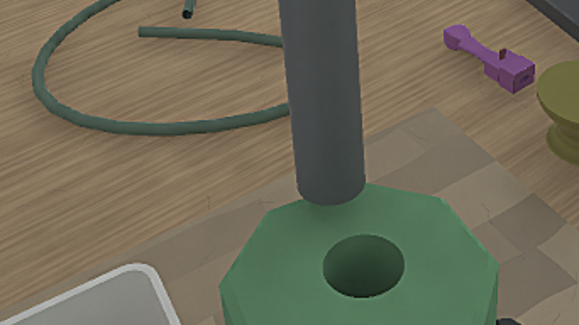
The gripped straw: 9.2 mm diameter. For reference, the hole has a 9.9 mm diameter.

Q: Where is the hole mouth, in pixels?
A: (363, 264)
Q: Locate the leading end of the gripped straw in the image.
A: (331, 182)
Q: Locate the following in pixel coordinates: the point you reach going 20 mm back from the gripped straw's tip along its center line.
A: (321, 52)
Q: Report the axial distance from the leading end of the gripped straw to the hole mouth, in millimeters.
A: 2.4 mm
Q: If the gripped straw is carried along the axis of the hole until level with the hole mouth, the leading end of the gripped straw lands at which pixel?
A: (332, 196)
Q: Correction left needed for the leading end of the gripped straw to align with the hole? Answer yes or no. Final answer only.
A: No
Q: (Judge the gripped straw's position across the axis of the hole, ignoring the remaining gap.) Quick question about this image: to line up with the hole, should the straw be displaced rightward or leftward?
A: It should be displaced rightward.
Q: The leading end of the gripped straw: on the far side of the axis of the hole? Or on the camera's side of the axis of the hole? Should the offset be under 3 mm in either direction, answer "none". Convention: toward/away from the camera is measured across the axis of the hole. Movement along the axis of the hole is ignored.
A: Far side
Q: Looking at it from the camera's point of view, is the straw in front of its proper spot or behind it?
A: behind
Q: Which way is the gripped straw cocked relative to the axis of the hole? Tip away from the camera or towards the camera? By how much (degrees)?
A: Towards, 1 degree
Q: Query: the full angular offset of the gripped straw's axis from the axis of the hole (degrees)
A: 1 degree
